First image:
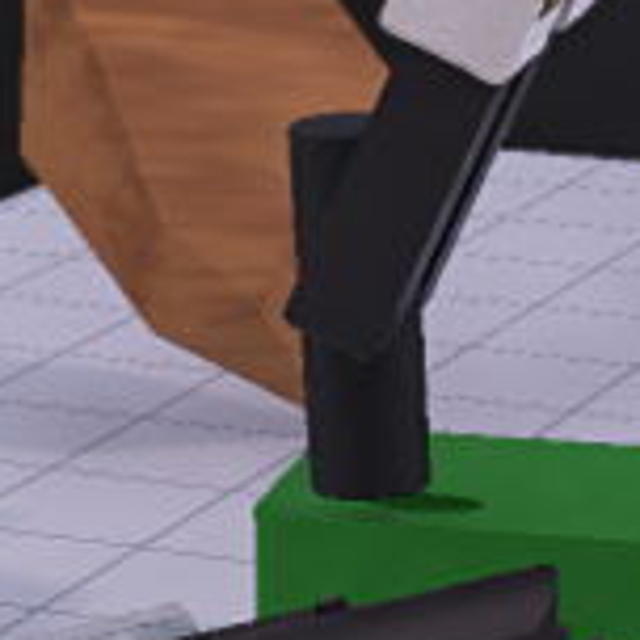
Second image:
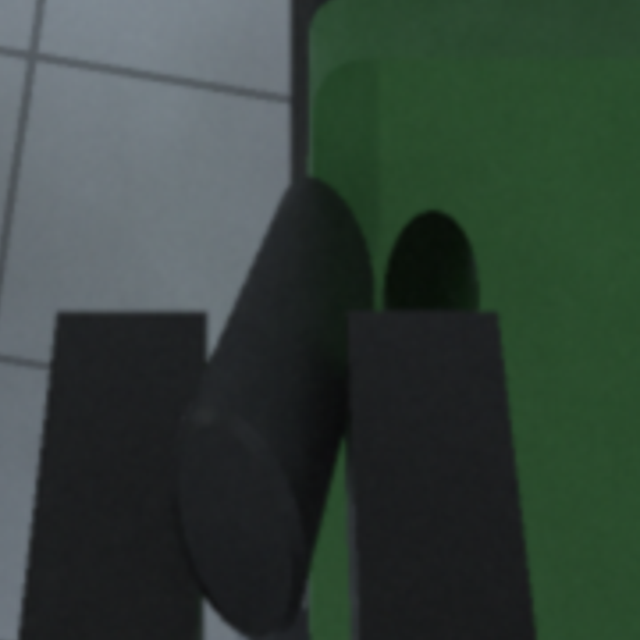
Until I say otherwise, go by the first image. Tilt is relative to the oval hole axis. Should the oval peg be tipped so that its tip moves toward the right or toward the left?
Its tip should move toward the left.
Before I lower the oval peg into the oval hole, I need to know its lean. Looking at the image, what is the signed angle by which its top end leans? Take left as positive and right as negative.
3°
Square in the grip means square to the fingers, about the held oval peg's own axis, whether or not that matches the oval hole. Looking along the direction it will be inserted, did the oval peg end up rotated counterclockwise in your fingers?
Yes
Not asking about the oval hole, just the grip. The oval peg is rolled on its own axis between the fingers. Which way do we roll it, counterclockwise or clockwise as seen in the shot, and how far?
Clockwise, 14°
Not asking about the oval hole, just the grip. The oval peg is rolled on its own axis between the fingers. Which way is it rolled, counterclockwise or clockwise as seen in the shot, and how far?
Counterclockwise, 14°
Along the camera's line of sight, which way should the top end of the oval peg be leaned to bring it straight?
Away from the camera
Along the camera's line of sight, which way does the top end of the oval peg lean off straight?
Toward the camera
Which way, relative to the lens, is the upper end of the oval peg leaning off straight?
Toward the lens
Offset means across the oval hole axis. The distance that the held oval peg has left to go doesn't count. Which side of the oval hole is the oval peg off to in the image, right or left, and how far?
Left, 6.2 mm
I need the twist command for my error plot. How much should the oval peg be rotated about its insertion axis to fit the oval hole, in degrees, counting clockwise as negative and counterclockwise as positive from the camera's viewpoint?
-14°
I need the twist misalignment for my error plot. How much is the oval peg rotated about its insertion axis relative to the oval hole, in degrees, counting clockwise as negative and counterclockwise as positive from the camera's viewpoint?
14°
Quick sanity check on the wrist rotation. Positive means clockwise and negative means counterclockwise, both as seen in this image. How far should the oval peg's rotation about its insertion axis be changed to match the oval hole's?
14°
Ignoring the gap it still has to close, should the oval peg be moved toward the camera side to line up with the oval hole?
No
